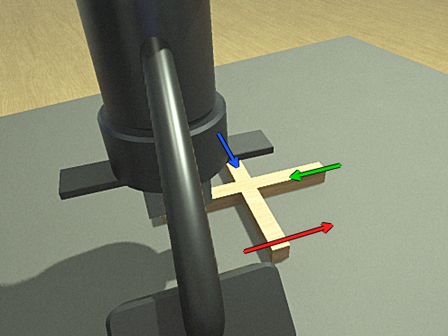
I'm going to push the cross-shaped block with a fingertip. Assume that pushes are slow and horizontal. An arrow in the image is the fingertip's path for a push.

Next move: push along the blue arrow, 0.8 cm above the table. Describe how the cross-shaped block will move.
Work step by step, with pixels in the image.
The push goes from (218, 134) to (236, 166).
In the image, it goes mostly down.
The center of mass is at (246, 190).
The push's line passes through the center of mass.
Pushing down, through the center of mass, slides it with almost no turn.
Answer: It slides along with almost no turn.
